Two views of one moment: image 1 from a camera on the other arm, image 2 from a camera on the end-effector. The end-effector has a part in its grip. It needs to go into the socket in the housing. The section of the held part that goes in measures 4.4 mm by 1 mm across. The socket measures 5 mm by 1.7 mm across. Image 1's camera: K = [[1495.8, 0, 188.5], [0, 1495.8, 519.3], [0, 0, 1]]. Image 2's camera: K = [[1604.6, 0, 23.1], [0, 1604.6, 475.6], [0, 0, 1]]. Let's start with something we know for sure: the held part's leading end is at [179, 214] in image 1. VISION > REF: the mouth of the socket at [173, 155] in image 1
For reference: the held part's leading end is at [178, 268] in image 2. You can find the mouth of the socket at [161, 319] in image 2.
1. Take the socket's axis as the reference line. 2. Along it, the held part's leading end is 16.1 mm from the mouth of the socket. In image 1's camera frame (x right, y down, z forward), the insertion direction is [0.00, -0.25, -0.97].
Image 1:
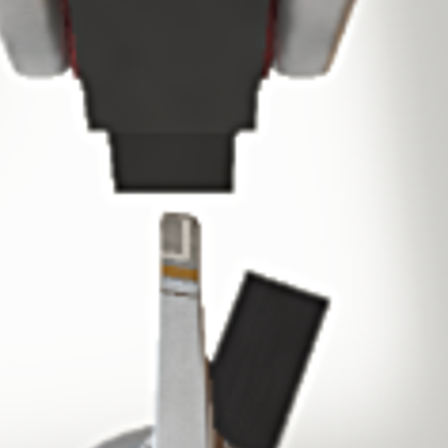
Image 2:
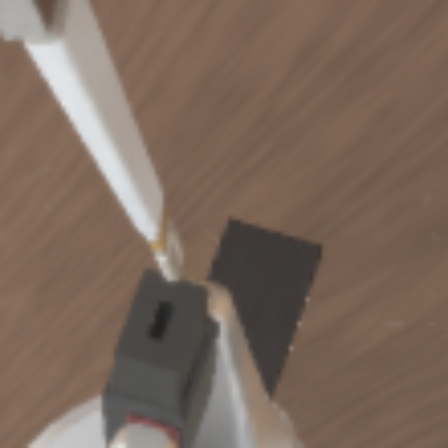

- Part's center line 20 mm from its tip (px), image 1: [181, 327]
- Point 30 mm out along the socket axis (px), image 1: [176, 282]
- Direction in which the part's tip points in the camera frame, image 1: [-0.01, -0.48, -0.88]
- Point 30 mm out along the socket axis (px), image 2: [162, 213]
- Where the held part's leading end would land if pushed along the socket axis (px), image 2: [176, 321]
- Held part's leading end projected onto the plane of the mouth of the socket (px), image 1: [178, 139]

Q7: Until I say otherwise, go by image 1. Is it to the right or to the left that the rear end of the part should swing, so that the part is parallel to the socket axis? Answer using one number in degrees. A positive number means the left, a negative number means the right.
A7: 0

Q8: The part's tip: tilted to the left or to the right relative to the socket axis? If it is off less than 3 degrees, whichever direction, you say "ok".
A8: ok

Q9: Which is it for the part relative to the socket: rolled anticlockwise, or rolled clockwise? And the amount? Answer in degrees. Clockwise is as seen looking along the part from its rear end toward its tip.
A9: 11 degrees anticlockwise

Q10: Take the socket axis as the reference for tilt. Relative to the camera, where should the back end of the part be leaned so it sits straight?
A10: Away from the camera

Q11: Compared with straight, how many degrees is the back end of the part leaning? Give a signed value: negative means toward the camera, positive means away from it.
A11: -15°

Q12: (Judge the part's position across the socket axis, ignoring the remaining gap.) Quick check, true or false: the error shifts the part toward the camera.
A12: False

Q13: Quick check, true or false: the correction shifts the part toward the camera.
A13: True

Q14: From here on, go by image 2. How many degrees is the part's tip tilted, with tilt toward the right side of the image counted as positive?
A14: 14°
